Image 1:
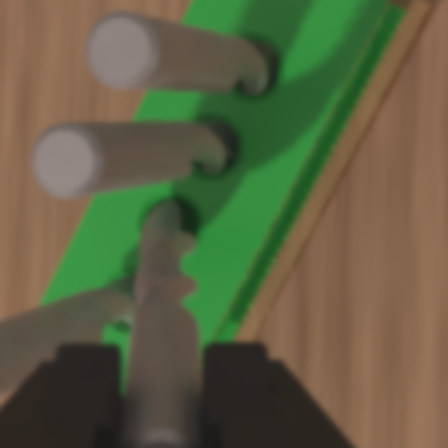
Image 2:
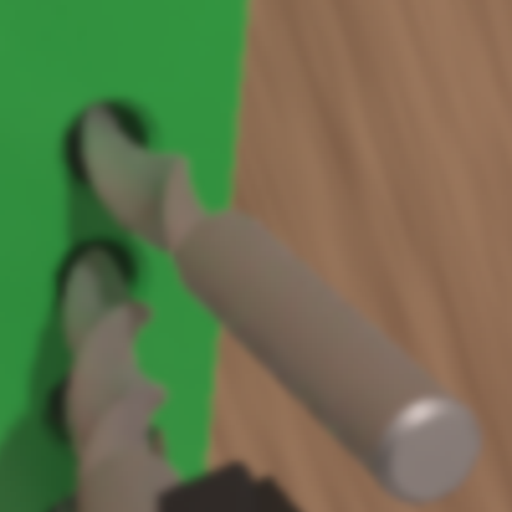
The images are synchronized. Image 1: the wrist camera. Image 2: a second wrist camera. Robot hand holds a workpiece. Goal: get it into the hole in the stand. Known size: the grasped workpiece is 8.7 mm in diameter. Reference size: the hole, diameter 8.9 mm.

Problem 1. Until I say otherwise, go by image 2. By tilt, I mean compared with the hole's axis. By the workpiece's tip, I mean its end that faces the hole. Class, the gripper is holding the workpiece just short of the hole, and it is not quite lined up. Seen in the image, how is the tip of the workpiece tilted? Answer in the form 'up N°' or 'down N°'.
down 4°
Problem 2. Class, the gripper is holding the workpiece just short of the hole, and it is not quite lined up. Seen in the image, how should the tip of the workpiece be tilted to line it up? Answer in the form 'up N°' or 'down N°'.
up 4°
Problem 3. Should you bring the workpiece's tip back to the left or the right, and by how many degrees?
The left, 17°
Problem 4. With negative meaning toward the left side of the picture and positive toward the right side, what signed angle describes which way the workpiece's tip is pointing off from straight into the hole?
+17°
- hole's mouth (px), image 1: (170, 224)
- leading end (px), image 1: (168, 225)
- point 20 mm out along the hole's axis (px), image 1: (135, 234)
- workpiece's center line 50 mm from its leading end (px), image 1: (165, 326)
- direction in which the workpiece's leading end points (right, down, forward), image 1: [-0.02, -0.22, 0.97]
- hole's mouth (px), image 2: (100, 283)
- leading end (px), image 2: (104, 286)
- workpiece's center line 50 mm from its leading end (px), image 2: (129, 484)
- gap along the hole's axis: 1 mm
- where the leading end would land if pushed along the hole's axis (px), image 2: (101, 283)
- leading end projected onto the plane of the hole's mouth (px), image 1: (170, 224)
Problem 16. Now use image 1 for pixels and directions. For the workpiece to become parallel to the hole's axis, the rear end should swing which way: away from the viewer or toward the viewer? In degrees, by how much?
away, 11°
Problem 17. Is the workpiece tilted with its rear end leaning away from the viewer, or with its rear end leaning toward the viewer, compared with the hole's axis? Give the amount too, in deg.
toward, 11°
